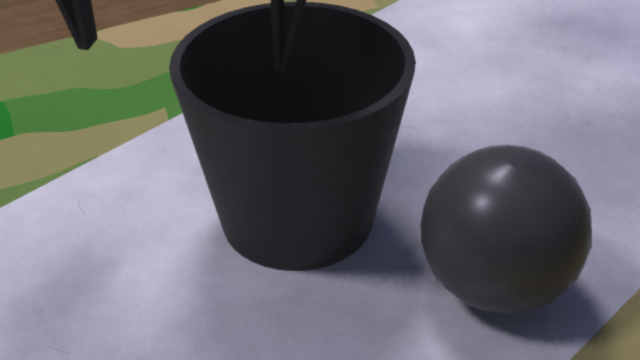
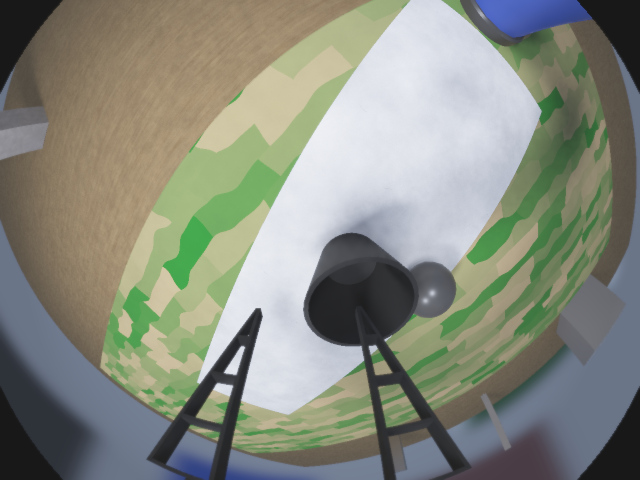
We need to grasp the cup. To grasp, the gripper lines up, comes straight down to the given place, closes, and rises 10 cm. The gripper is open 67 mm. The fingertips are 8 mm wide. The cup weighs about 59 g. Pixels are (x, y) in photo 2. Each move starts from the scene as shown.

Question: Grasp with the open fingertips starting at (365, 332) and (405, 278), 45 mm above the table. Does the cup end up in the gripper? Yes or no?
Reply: No

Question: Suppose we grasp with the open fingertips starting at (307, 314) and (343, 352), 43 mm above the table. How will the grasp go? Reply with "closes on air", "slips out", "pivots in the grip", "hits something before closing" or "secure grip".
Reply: closes on air

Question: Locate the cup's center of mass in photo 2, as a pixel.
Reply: (355, 279)
